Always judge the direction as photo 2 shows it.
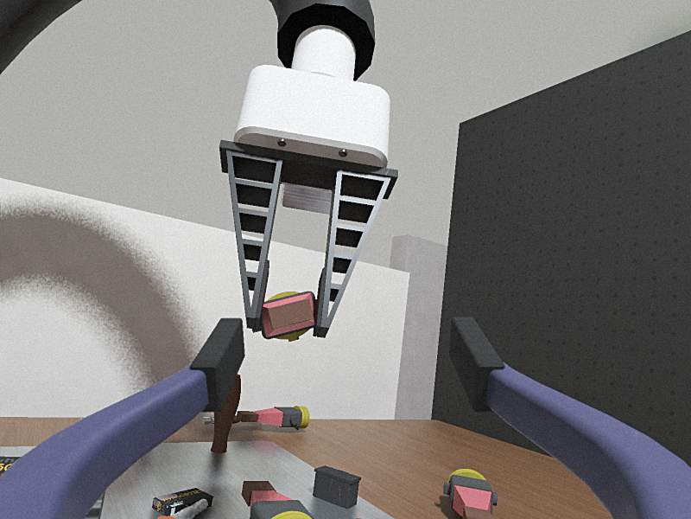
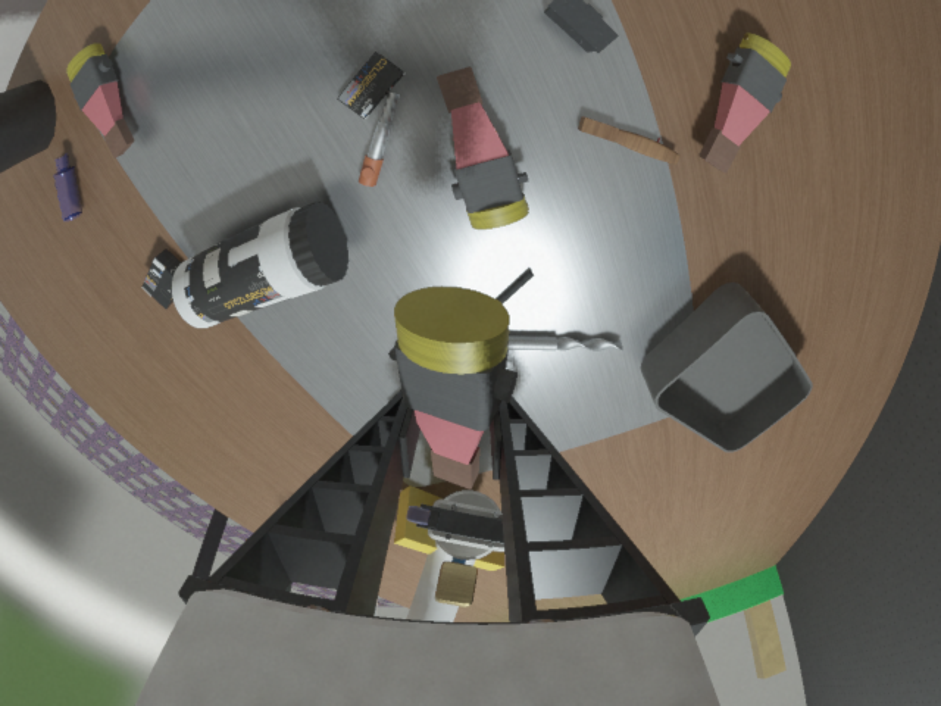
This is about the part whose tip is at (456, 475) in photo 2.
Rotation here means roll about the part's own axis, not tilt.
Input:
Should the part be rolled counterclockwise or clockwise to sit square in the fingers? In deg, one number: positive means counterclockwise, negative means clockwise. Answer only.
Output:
22
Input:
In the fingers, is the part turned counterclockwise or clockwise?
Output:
clockwise
